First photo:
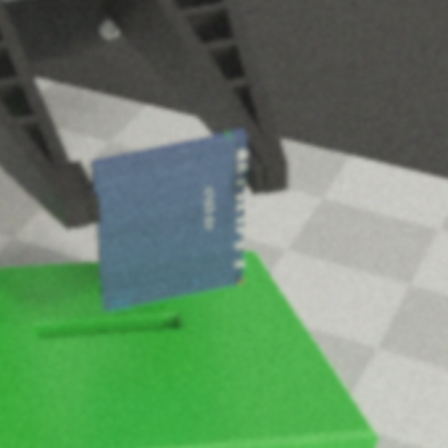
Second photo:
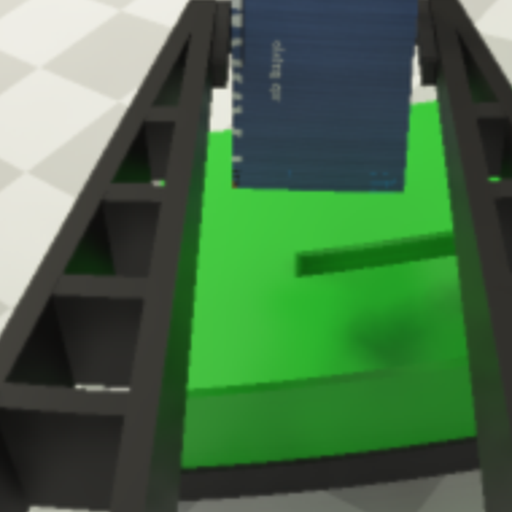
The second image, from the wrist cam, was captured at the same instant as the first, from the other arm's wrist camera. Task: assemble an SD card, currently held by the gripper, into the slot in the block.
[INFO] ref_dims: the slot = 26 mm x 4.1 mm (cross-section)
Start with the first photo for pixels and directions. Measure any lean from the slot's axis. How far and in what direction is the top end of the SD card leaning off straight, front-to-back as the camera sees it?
12° toward the camera
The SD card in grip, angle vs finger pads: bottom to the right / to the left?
Right
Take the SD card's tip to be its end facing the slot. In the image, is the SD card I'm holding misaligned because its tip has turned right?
Yes
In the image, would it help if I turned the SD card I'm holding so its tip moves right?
No
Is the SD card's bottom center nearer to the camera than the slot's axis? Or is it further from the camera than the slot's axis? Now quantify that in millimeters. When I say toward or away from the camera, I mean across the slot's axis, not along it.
2 mm nearer
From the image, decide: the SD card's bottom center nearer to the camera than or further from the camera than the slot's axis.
Nearer
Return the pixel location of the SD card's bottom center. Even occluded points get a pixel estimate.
[171, 294]
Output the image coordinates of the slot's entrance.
[108, 325]
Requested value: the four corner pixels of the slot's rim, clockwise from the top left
[34, 324], [176, 313], [183, 326], [39, 337]
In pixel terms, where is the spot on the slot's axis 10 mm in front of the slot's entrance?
[114, 277]
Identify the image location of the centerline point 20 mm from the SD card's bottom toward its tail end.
[169, 206]
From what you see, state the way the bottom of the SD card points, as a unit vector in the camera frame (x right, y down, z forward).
[0.15, 0.70, 0.69]
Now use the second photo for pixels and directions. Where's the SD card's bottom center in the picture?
[317, 188]
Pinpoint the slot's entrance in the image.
[391, 252]
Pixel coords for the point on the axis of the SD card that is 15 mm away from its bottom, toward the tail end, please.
[321, 94]
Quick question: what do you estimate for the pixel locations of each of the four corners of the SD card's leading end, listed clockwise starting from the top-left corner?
[232, 181], [403, 186], [404, 194], [231, 189]
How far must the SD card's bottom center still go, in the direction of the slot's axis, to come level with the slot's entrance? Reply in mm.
9 mm
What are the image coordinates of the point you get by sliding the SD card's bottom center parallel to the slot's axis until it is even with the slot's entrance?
[327, 235]
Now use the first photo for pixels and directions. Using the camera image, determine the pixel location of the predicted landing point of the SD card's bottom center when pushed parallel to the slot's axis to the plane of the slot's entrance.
[165, 339]
